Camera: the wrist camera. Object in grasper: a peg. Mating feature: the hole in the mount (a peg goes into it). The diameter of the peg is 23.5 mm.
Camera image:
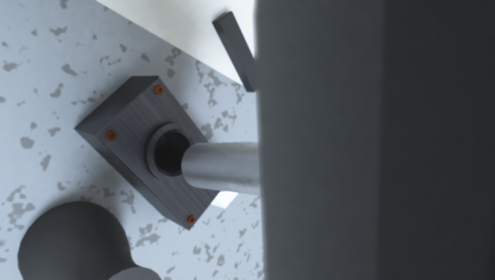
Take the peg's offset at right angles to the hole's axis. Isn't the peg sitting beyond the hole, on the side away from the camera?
Yes
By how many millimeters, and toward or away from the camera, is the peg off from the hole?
1.6 mm away from the camera.
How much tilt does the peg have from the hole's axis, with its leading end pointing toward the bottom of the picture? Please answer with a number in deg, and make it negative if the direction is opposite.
8.0
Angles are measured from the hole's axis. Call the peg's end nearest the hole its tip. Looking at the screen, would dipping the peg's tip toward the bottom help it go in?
No
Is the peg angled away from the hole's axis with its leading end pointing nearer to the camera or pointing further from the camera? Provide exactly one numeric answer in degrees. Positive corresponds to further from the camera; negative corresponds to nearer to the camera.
3.0
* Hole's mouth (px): (175, 152)
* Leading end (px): (200, 165)
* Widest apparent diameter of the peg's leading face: 45 px
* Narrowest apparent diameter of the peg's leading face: 37 px
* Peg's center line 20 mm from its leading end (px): (224, 166)
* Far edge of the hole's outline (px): (191, 157)
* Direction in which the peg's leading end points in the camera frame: [-0.67, 0.02, 0.75]
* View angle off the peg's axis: 34.6 degrees
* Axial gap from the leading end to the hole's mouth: 24.5 mm
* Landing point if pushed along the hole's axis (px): (176, 157)
